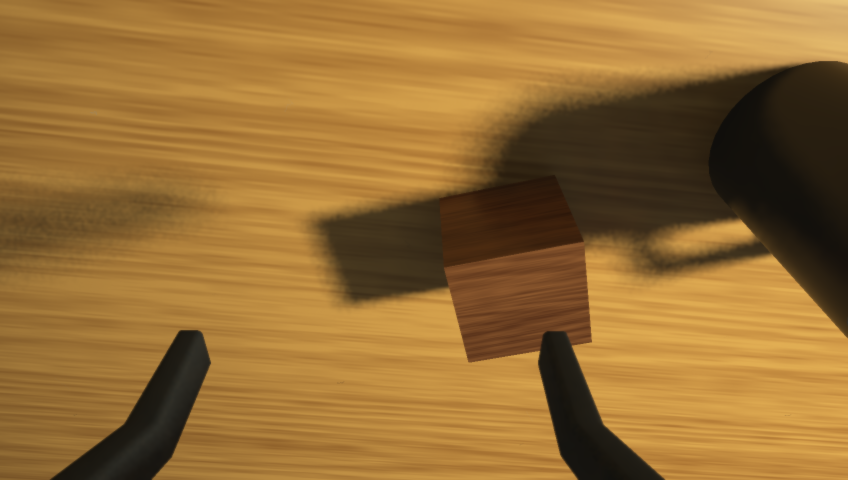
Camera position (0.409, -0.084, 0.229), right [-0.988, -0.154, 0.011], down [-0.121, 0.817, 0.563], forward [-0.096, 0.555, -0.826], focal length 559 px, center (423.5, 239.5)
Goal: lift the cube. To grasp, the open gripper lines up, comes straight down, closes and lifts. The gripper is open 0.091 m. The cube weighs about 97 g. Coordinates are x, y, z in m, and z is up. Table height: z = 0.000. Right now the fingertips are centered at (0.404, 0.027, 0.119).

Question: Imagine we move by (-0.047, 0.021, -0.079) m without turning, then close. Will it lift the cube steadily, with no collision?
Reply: Yes.
